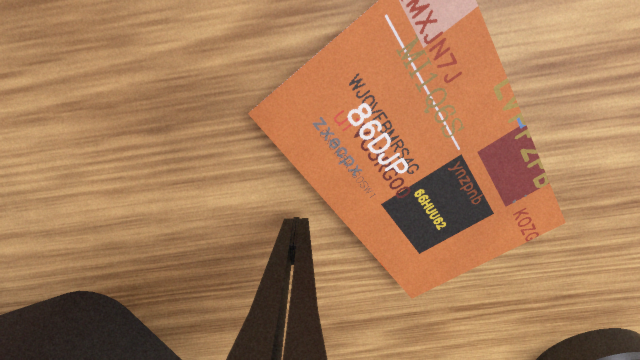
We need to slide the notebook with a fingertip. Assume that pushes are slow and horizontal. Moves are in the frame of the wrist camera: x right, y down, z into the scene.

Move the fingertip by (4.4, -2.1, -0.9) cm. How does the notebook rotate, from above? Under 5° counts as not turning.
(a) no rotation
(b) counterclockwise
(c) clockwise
a

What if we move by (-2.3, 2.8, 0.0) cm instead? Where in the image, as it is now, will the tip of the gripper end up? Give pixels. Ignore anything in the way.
(254, 276)

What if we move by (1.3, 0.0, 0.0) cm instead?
(321, 225)

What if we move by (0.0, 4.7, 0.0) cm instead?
(296, 312)
